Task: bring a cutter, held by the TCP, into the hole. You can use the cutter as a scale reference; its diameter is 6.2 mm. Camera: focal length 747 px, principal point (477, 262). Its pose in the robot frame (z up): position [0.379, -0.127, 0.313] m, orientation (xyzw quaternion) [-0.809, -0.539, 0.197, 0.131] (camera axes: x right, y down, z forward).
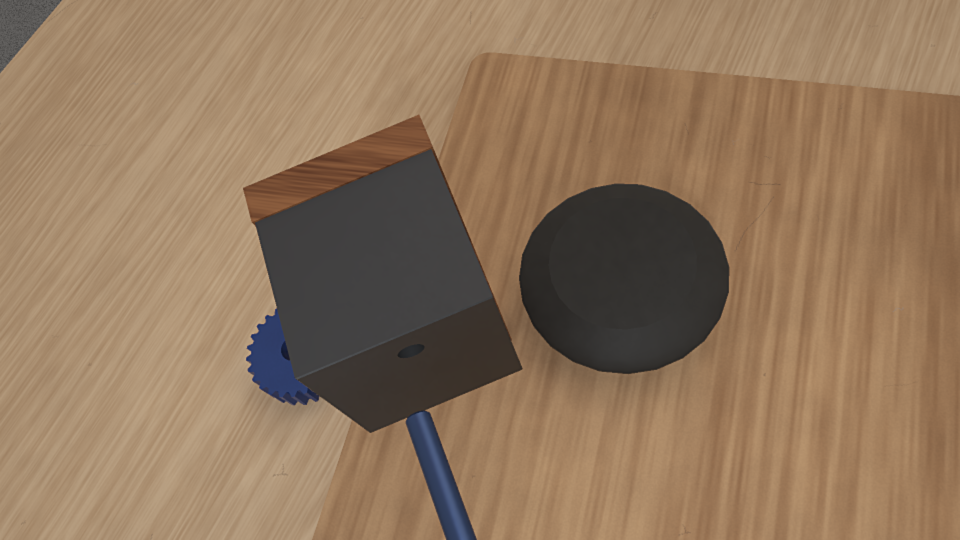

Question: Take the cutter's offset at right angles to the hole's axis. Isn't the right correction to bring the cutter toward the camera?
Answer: No
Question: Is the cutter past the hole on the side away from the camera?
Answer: No
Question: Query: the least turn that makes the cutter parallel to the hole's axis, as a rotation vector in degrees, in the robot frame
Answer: [0, 3, -2]
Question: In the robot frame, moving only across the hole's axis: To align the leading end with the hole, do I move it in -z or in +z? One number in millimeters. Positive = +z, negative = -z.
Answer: -4.0
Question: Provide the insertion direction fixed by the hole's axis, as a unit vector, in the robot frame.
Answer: [-1.00, 0.00, 0.00]
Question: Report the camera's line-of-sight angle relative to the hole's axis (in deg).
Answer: 67.2
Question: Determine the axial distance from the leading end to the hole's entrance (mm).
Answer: 17.3
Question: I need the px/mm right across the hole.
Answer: 4.1
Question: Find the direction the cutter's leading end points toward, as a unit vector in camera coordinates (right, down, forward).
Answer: [-0.36, -0.79, 0.50]
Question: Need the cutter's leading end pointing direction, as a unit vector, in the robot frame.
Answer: [-1.00, -0.03, -0.05]
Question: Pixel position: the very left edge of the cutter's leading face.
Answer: (407, 419)
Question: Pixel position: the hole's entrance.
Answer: (411, 351)
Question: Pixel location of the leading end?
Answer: (417, 415)
